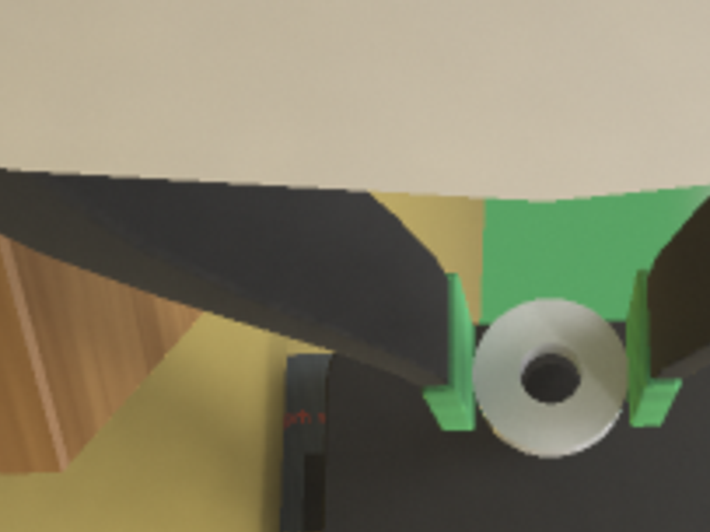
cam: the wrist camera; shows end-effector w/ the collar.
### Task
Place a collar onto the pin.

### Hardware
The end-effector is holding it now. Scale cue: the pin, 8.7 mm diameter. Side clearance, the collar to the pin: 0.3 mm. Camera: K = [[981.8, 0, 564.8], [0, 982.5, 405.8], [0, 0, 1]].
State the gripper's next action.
It's lined up and straight, so guide it straight on.
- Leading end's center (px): x=550, y=382
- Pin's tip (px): x=551, y=390
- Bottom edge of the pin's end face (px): x=551, y=417
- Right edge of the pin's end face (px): x=579, y=390
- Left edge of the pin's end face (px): x=524, y=390
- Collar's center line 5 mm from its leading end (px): x=550, y=374
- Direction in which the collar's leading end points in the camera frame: [-0.01, 0.22, 0.97]
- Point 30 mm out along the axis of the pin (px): x=550, y=333
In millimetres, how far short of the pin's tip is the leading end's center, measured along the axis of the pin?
Unclear when looking along the axis: roughly 1 to 17 mm. A look from the side would help.
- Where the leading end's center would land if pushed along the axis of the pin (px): x=551, y=389
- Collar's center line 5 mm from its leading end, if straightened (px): x=550, y=374
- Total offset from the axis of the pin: 0.2 mm
